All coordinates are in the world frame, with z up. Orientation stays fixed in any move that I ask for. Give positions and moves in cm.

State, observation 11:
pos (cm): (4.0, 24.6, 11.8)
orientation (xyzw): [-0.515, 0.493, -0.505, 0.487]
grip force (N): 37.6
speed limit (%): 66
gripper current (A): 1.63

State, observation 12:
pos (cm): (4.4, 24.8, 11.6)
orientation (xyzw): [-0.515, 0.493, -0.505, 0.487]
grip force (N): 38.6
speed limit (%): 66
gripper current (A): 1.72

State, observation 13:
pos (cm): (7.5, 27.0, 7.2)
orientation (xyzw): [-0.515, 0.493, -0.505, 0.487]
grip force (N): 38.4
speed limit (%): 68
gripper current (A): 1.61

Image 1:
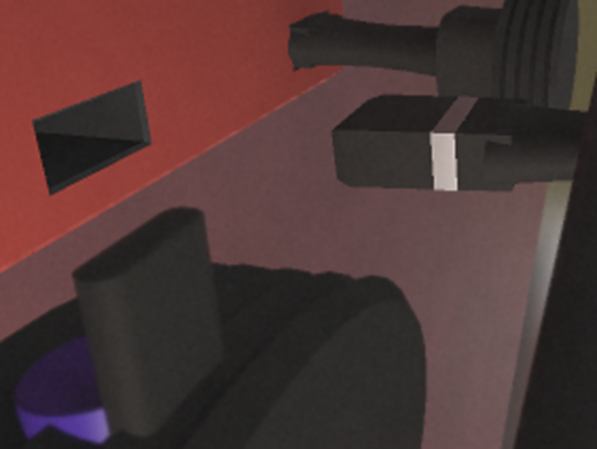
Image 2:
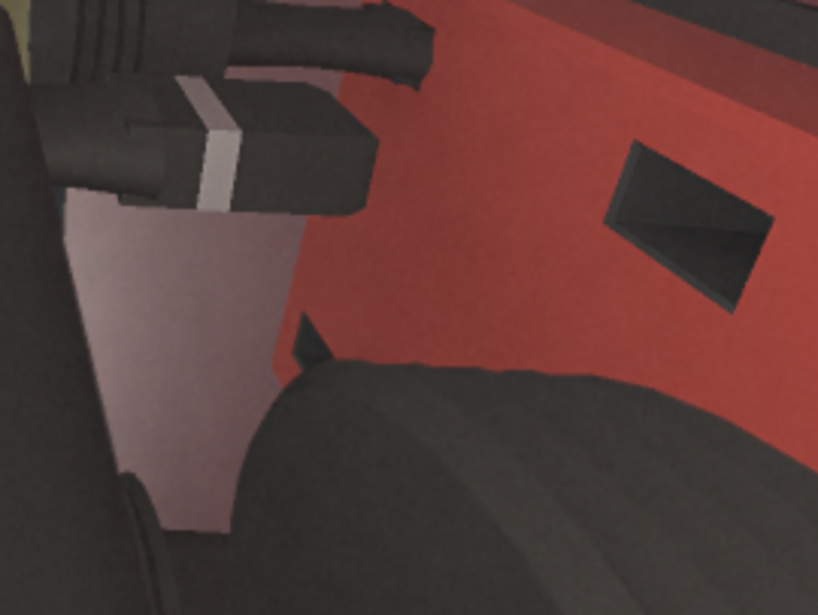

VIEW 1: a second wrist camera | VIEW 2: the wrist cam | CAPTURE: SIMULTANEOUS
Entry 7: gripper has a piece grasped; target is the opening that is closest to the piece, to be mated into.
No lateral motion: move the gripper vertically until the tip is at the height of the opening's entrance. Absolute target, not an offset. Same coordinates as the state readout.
(7.5, 27.0, 4.5)
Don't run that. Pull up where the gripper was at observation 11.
(4.0, 24.6, 11.8)
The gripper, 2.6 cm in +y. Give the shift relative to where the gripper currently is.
(0.0, 2.6, 0.0)
